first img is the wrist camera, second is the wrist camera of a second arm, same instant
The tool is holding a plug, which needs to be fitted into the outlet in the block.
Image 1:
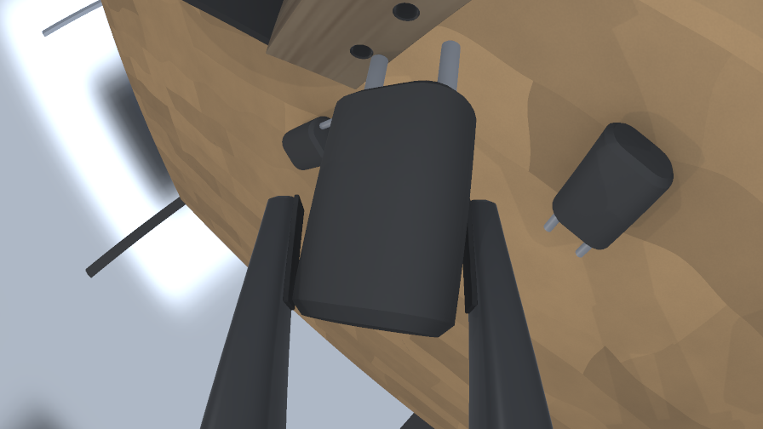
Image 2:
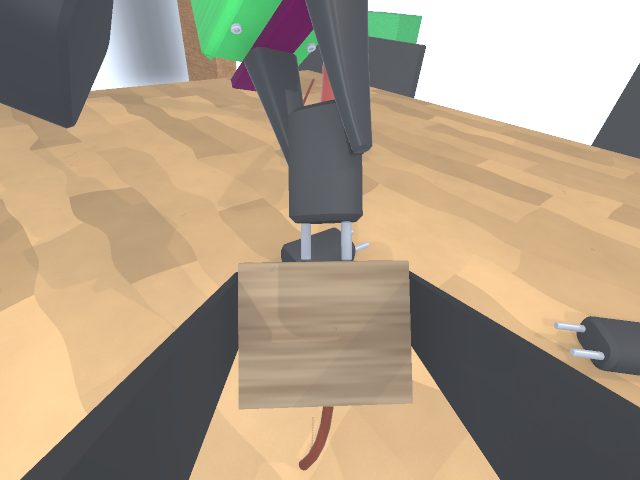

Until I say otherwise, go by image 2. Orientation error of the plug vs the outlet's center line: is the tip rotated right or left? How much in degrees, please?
0°

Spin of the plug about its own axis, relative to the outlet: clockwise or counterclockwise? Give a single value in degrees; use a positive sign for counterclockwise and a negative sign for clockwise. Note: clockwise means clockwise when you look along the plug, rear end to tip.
-29

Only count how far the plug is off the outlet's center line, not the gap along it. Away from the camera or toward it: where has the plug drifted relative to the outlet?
Away from it

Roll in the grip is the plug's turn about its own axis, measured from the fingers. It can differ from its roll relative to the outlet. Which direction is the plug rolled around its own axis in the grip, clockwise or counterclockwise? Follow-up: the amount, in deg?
29° counterclockwise
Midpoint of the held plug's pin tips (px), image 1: (414, 51)
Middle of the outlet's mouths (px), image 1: (382, 33)
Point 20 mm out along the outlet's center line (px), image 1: (370, 104)
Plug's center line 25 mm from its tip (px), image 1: (399, 140)
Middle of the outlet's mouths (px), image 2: (327, 261)
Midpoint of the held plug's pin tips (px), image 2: (325, 260)
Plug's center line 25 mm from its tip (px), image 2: (325, 201)
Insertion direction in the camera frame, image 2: [0.01, 1.00, -0.05]
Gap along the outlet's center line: 0 mm
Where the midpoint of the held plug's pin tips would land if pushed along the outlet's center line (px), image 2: (325, 261)
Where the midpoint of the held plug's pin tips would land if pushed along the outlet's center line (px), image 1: (414, 50)
